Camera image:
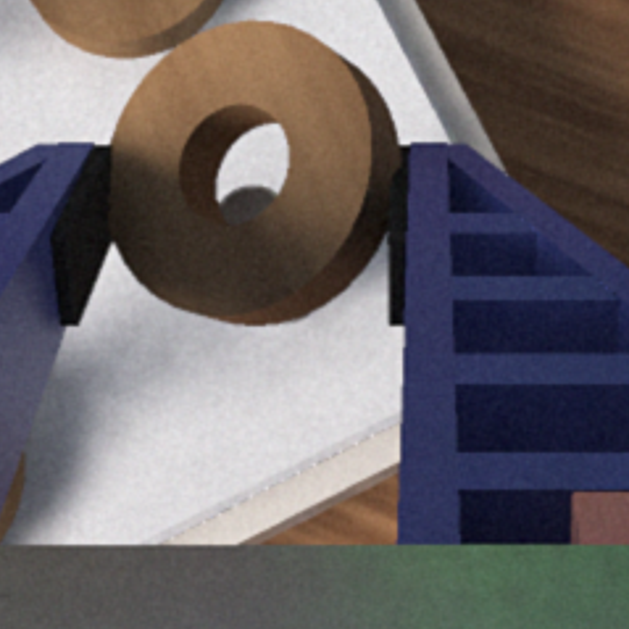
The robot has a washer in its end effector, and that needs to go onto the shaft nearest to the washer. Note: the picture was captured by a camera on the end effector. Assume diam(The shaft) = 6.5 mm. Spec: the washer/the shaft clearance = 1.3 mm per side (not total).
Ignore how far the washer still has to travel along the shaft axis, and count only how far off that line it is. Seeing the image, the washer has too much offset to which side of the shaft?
The right

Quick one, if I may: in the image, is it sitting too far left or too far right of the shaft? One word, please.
right

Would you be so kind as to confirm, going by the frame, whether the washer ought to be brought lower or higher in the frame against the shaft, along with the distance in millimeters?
Lower, 1.7 mm

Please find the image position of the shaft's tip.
(251, 222)

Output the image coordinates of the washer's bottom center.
(269, 181)

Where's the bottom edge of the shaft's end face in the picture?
(249, 256)

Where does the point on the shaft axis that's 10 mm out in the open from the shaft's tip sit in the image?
(235, 192)

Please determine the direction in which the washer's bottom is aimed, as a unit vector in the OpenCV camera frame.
[0.37, 0.27, 0.89]

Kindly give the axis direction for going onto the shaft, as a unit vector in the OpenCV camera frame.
[0.00, 0.30, 0.95]

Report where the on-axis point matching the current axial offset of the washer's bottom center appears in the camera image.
(241, 203)

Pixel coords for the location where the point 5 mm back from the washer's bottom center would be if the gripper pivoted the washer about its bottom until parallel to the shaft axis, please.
(262, 164)

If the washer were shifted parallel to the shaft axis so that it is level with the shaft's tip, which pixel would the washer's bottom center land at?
(277, 201)
